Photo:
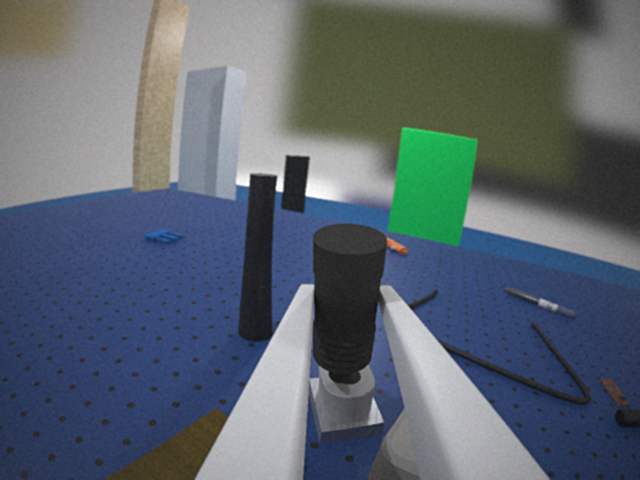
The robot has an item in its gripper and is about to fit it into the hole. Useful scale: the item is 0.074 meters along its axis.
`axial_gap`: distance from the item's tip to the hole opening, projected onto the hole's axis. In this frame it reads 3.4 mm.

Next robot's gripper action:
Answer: Swing the item's rear end 8° further from the camera, pivoting on its tip. Shift the item 4.1 mm to the right and 3.2 mm further from the camera. Then slide it straight in.
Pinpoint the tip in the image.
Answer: [340, 374]
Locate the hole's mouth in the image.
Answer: [348, 376]
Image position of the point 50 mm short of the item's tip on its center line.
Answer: [346, 292]
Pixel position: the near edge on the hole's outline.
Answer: [348, 384]
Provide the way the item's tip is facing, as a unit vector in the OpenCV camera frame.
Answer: [-0.01, 0.91, 0.42]
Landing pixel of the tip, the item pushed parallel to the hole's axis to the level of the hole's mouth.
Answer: [340, 379]
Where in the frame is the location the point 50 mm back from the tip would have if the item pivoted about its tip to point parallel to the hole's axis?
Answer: [346, 284]
